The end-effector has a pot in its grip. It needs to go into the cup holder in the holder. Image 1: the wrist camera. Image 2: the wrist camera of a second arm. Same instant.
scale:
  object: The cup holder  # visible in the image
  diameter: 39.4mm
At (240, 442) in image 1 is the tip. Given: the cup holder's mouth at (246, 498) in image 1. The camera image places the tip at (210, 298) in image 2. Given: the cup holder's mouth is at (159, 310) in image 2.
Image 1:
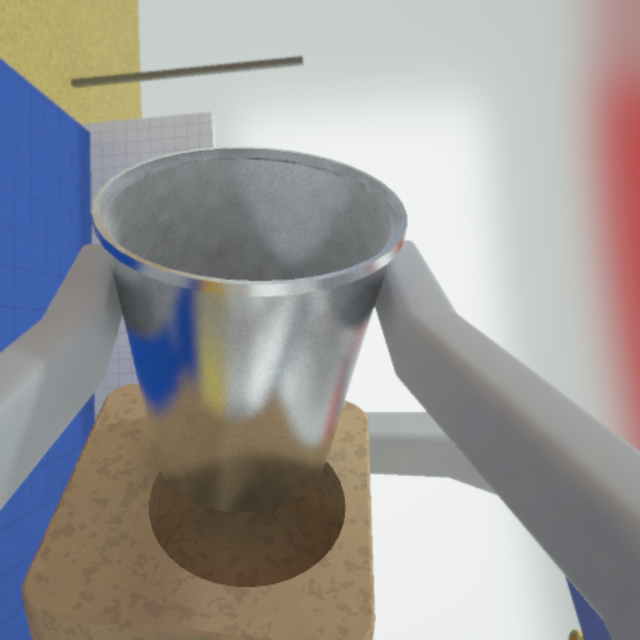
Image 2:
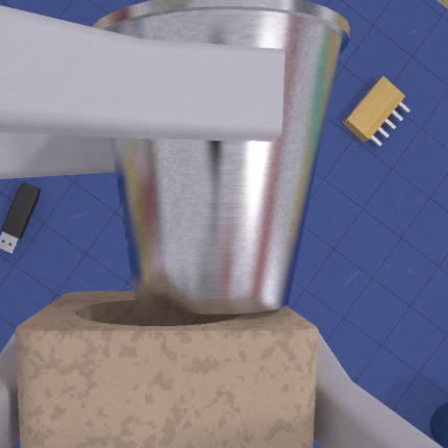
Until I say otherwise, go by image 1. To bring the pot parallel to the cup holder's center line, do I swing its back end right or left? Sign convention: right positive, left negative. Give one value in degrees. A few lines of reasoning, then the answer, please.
Tip at (240, 442)
50 mm back along its center line: (248, 238)
If it were straight, that would be at (236, 238)
The difference has a component of 12.4 px right
At about 5.44 px/mm, that's 12.4 / 5.44 = 2.3 mm
Its back end leans asin(2.3 / 50) = 3° that way, so its tip points left
Final answer: -3

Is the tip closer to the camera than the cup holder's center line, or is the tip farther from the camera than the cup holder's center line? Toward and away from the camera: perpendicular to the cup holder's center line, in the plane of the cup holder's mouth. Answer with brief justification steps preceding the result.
Image 1: tip at (240, 442), cup holder at (246, 498)
Image 2: tip at (210, 298), cup holder at (159, 310)
Let g be the gap along the axis, d the offset away from image 1's camera, and s the offset to the right in image 1
s ≈ -1.0 mm
In image 1 it looks 11.2 mm out along the axis: 0.67 g + 0.75 d = 11.2
In image 2 it looks 3.0 mm out along the axis: 0.99 g + 0.02 d - 0.16 s = 3.0
Solving: g = 2.6 mm, d = 12.6 mm
Final answer: farther
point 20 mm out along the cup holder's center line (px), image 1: (245, 422)
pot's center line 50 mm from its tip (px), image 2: (215, 77)
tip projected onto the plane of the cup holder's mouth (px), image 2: (210, 308)
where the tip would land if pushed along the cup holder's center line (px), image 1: (241, 451)

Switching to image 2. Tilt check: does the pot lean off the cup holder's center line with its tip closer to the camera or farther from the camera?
farther
